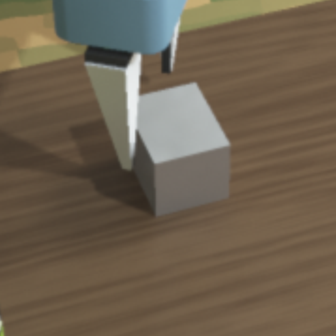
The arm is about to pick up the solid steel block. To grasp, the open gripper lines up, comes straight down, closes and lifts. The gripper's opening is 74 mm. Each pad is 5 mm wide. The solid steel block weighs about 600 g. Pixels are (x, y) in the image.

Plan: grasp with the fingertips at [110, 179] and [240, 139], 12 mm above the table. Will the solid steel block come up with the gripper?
Yes.
